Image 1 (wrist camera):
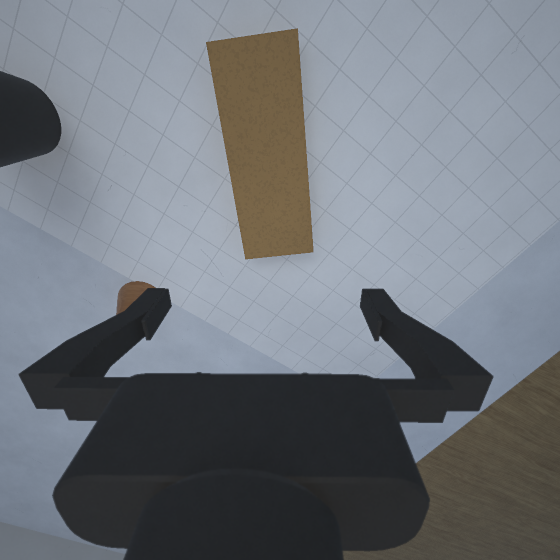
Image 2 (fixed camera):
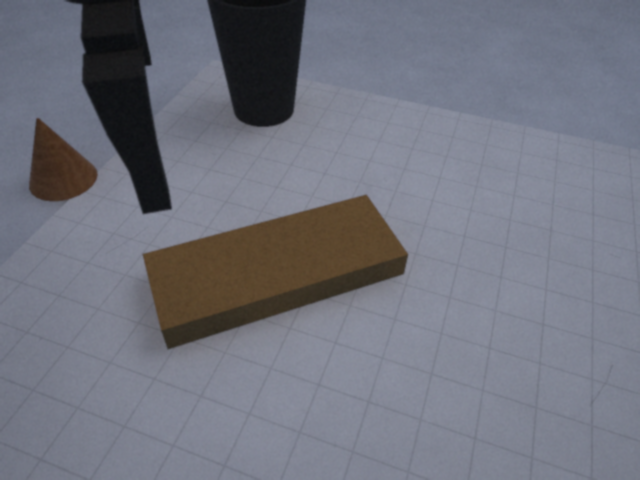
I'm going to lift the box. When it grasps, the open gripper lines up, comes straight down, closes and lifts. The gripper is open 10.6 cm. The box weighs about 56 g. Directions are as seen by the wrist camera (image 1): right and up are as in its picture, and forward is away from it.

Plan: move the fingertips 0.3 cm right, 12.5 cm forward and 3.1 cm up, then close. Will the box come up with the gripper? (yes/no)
no

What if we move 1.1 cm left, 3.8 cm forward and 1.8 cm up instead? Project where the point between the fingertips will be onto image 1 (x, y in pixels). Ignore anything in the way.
[251, 267]

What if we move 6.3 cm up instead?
[265, 184]

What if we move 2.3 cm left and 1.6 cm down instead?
[224, 325]
